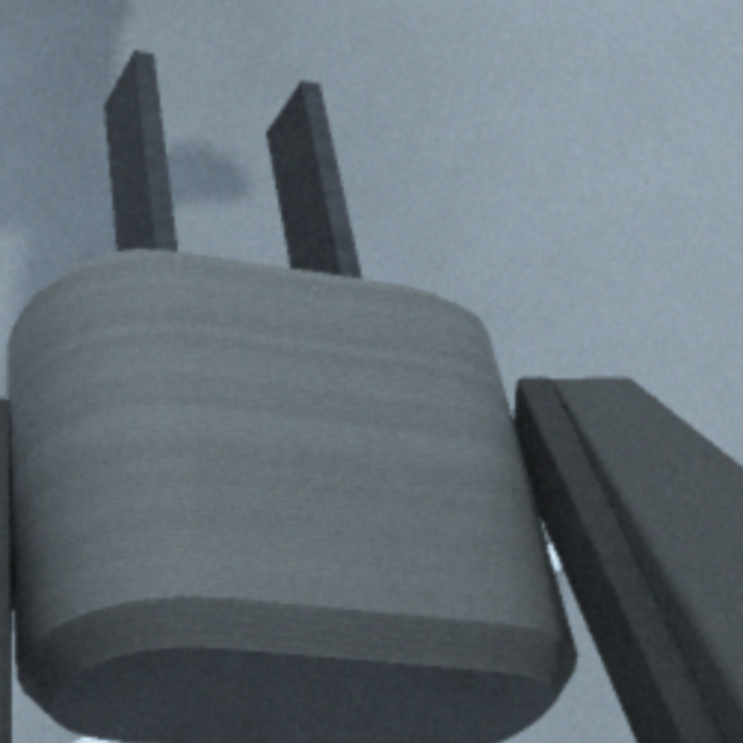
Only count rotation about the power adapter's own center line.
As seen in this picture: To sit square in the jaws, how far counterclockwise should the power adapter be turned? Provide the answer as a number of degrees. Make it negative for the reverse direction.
19

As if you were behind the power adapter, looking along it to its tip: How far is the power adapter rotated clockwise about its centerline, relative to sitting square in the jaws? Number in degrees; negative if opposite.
19

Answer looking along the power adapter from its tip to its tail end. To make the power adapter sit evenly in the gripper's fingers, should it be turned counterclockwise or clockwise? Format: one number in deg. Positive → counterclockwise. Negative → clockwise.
-19

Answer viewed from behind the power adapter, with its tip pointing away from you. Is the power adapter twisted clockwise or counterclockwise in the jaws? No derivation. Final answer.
clockwise
